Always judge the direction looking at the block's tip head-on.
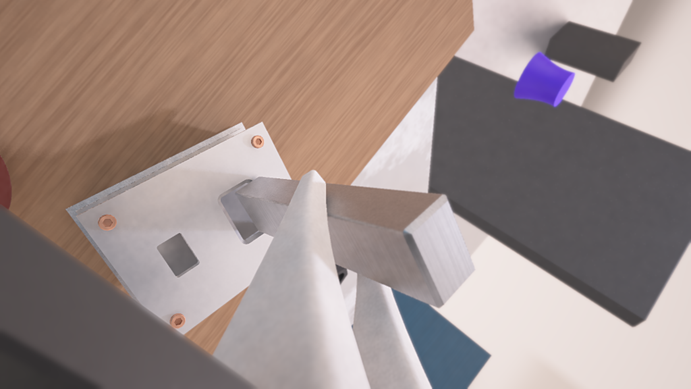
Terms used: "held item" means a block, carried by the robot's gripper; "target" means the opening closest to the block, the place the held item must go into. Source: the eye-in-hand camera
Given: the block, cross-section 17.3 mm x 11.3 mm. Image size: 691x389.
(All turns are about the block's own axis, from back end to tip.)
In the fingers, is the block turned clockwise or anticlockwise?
anticlockwise
